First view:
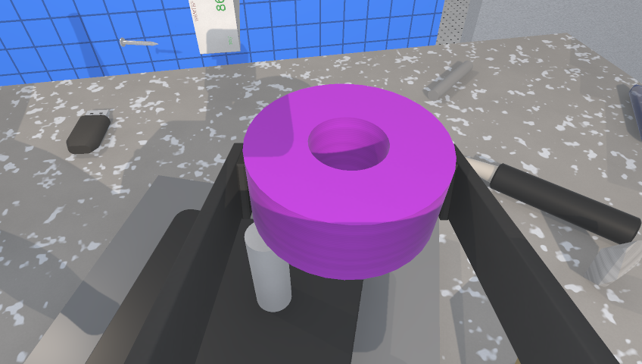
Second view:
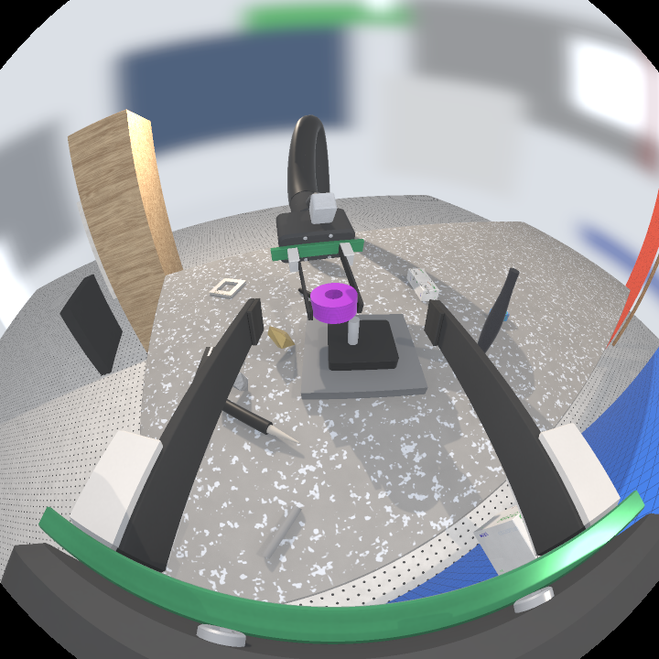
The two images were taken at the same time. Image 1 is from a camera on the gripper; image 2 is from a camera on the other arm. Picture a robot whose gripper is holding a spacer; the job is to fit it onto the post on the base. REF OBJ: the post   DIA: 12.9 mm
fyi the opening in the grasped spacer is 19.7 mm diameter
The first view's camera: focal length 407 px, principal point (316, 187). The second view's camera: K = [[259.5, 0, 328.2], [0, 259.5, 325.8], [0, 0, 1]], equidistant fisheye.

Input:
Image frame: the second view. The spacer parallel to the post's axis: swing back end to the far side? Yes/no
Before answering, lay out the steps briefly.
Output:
If it were straight, the spacer would be seen about 53° from end-on
It's seen about 55° from end-on
Its back end leans 55 - 53 = 2° to the far side, so its bottom points to the near side
So: No
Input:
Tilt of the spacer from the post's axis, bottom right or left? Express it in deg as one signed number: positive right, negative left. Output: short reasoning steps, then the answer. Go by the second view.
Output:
Bottom at (334, 310)
20 mm back along its center line: (333, 295)
If it were straight, that would be at (334, 295)
The difference has a component of 0.6 px left
At about 0.93 px/mm, that's 0.6 / 0.93 = 0.6 mm
Its back end leans asin(0.6 / 20) = 2° that way, so its bottom points right
So: +2
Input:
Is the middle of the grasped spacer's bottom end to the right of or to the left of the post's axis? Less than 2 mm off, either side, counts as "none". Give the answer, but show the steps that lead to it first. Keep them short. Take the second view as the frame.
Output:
Bottom at (334, 310), post at (354, 319)
Gap along the axis ≈ 16.7 mm
Pushed straight on, it lands at (334, 321)
Its miss has a component of 19.6 px left
Scale that way ≈ 0.86 px/mm
Offset = 19.6 / 0.86 = 22.8 mm
So: Left
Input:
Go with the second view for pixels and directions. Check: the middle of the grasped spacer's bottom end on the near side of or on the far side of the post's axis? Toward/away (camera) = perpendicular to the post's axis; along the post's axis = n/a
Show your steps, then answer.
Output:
The second view: bottom at (334, 310), post at (354, 319)
The first view: bottom at (343, 200), post at (265, 234)
Let g be the gap along the axis, d the offset away from the second view's camera, and s the offset to the right in the second view
s ≈ -22.8 mm
In the second view it looks 9.1 mm out along the axis: 0.78 g + 0.63 d + 0.03 s = 9.1
In the first view it looks 6.0 mm out along the axis: 0.64 g - 0.68 d + 0.36 s = 6.0
Solving: g = 16.7 mm, d = -5.2 mm
So: Near side
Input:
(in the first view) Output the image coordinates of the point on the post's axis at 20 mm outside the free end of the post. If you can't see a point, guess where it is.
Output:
(258, 188)
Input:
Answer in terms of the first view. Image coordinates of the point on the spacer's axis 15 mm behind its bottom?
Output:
(347, 160)
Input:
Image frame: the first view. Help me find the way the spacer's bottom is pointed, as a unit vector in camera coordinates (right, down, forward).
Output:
[-0.02, 0.68, 0.73]
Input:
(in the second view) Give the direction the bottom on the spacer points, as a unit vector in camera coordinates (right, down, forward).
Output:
[0.05, 0.78, 0.62]
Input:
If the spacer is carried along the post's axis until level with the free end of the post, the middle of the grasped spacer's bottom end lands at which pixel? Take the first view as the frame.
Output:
(341, 238)
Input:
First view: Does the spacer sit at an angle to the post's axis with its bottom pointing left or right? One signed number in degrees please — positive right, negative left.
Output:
-1
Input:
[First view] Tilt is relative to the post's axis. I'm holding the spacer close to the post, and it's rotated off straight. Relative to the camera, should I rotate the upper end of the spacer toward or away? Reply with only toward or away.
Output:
away
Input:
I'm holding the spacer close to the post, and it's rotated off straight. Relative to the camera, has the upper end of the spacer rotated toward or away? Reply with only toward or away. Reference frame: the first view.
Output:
toward
